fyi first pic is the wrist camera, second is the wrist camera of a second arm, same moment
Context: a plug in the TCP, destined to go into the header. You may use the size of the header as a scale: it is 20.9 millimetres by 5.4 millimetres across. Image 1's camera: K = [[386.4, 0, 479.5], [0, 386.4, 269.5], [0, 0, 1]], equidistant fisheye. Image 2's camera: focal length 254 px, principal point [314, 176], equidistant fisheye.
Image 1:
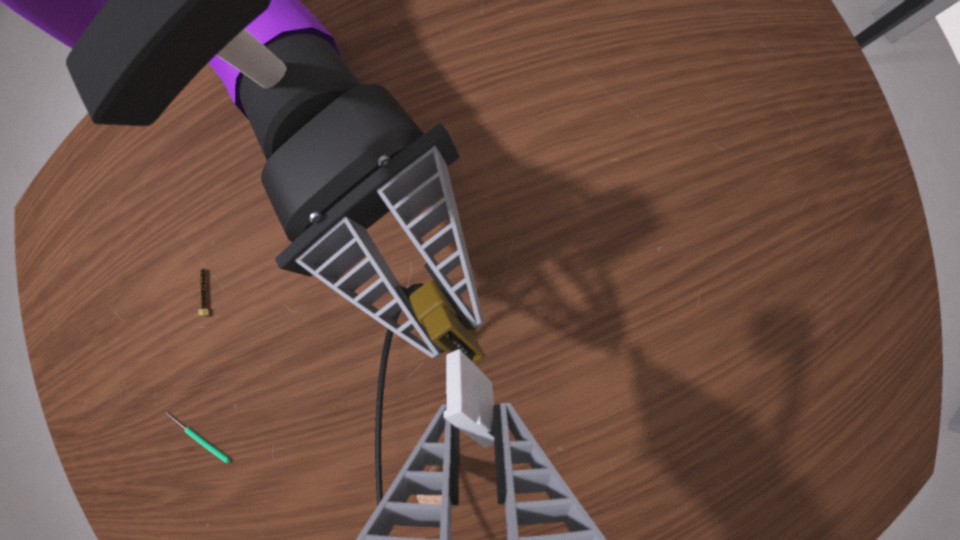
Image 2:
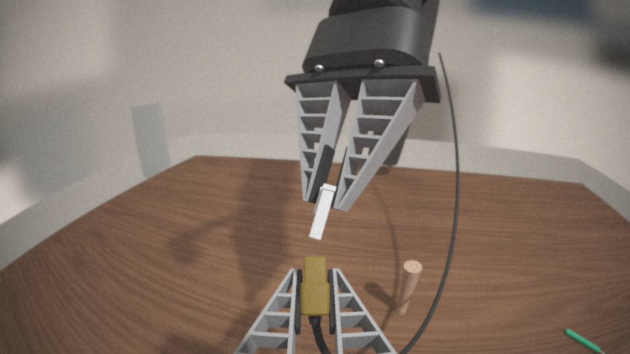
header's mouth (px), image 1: [460, 349]
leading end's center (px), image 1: [470, 368]
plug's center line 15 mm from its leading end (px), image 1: [472, 407]
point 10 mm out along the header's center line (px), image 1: [471, 370]
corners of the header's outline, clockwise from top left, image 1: [437, 339], [450, 329], [481, 357], [469, 366]
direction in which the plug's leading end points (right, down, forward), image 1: [-0.06, -0.59, 0.81]
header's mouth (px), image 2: [314, 258]
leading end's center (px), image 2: [315, 238]
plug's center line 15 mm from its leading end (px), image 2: [324, 207]
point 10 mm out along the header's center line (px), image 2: [314, 236]
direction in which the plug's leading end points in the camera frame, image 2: [-0.28, 0.94, -0.21]
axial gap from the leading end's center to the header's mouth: 9.3 mm
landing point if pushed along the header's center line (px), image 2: [315, 258]
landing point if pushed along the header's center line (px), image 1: [460, 349]

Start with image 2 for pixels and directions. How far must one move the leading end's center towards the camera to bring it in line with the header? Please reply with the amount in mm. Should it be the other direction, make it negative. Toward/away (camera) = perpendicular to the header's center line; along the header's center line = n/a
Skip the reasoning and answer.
0.0

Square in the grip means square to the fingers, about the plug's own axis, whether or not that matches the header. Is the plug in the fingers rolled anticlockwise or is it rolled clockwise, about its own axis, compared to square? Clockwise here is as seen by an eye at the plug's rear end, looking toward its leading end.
anticlockwise

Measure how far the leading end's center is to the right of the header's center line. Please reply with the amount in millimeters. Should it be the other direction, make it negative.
0.0

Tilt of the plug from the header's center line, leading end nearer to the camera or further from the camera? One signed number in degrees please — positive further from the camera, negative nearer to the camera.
9

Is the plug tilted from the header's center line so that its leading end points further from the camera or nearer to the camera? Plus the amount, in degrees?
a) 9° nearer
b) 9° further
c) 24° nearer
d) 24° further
b

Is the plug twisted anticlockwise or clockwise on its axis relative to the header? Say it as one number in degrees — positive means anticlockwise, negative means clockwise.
0
